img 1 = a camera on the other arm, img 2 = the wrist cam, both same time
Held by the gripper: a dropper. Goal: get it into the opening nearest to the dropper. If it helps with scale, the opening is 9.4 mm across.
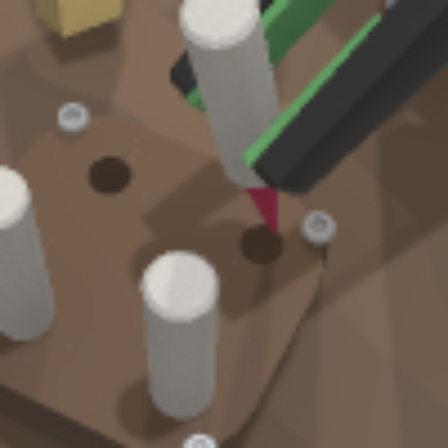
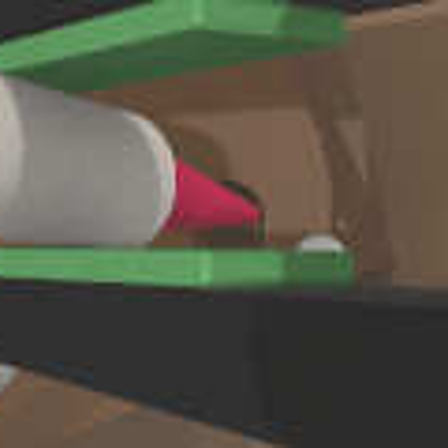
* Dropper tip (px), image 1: (273, 228)
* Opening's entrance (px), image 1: (262, 244)
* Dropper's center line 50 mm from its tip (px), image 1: (243, 109)
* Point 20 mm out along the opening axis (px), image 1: (266, 199)
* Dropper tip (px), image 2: (253, 215)
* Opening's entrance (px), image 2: (227, 223)
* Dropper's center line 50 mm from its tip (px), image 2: (7, 159)
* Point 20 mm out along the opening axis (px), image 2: (172, 220)
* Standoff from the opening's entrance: 1.7 mm
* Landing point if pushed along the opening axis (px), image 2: (256, 215)
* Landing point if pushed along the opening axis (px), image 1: (272, 232)
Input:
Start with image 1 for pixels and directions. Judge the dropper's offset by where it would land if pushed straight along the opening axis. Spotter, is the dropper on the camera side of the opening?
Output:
No
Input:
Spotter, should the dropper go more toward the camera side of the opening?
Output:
Yes
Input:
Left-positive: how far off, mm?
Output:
-1.9 mm
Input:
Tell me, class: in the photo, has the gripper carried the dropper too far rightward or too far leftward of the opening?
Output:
It has carried it too far rightward.
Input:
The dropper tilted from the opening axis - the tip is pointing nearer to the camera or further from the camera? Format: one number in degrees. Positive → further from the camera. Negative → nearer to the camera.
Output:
+3
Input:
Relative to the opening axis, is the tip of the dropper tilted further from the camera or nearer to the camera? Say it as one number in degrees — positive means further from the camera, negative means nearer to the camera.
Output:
+3
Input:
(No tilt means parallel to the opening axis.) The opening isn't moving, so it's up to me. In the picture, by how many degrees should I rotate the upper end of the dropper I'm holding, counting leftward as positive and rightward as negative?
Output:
-9°
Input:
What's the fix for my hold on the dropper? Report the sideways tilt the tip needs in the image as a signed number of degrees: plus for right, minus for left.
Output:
-9°
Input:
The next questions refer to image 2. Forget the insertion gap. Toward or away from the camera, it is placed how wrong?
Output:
Too much toward the camera
